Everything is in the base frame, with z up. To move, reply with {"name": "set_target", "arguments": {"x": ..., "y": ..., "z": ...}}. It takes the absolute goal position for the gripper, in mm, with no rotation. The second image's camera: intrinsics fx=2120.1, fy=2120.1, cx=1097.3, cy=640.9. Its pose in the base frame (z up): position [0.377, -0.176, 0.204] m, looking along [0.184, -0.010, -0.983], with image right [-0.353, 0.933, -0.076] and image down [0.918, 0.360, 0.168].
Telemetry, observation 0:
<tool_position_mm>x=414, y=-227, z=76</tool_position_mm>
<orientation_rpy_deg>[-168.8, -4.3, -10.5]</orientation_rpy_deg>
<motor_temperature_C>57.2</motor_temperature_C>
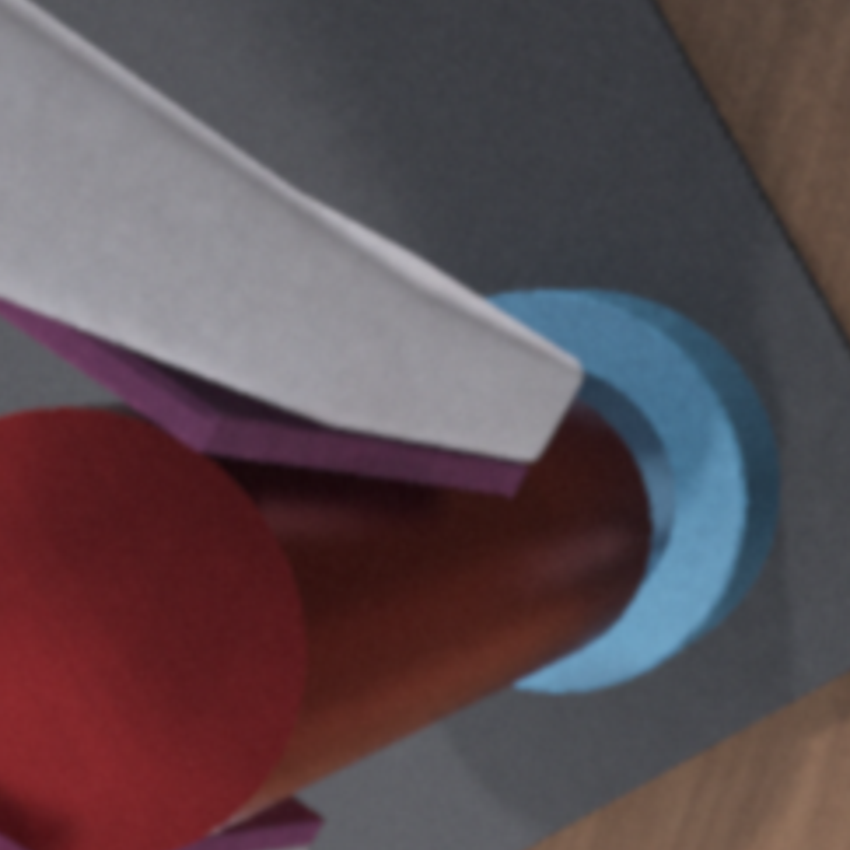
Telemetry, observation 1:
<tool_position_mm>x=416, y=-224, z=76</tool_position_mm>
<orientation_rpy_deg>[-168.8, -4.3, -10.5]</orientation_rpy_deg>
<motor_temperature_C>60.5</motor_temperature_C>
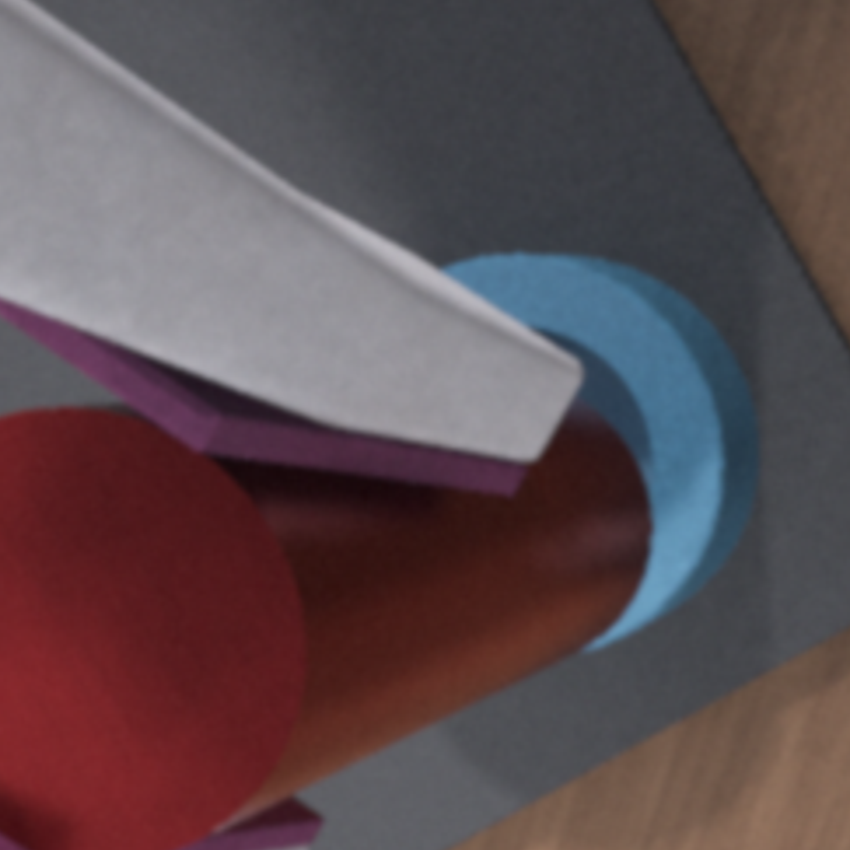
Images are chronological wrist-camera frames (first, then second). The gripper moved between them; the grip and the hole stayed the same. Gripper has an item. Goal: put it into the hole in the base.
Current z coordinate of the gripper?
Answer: 76
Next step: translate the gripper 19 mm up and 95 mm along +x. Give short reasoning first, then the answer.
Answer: Now at x=416, y=-224, z=76
Move by x=95, y=0, z=19
x: 416 + 95 = 511
y: -224 + 0 = -224
z: 76 + 19 = 95
So: {"name": "set_target", "arguments": {"x": 511, "y": -224, "z": 95}}
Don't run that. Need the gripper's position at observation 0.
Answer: x=414, y=-227, z=76
